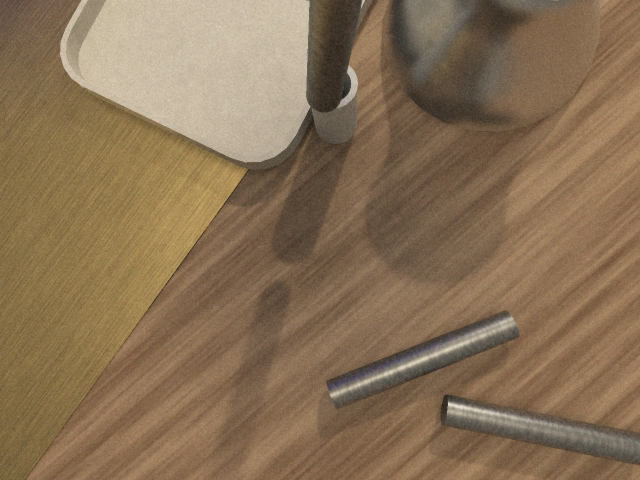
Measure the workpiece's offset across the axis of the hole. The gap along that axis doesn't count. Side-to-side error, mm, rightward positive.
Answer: -3.1 mm
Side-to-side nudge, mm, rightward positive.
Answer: 3.1 mm
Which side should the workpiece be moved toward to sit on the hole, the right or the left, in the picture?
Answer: right
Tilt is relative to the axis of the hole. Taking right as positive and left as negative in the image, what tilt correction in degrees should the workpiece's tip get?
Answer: 6°
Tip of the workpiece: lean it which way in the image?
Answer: Right
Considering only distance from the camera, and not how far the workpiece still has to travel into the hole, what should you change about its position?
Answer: Move it farther from the camera
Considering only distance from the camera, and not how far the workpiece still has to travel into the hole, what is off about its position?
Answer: It is too close to the camera
